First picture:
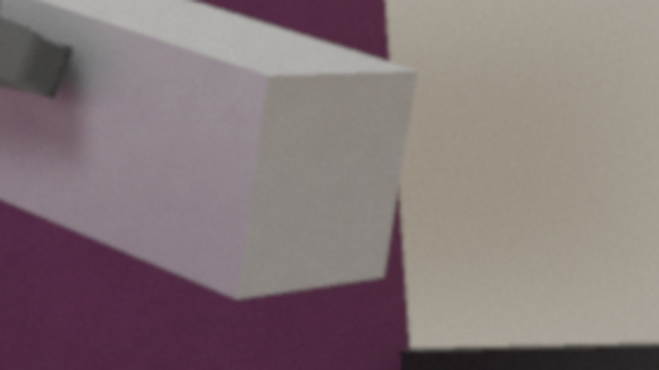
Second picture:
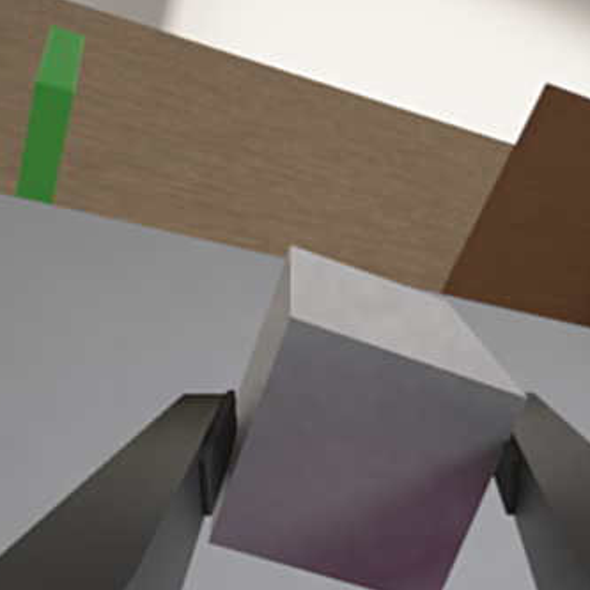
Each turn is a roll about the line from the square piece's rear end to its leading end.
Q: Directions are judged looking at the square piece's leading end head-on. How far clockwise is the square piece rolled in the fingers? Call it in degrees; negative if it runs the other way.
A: -21
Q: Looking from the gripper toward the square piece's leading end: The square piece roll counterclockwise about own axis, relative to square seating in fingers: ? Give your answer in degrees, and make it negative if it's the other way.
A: -21
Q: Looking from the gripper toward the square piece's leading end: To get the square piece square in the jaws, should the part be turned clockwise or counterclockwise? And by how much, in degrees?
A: Counterclockwise, 21 deg
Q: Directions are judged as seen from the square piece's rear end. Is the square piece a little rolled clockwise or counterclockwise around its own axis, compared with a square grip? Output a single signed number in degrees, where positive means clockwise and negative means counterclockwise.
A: 21
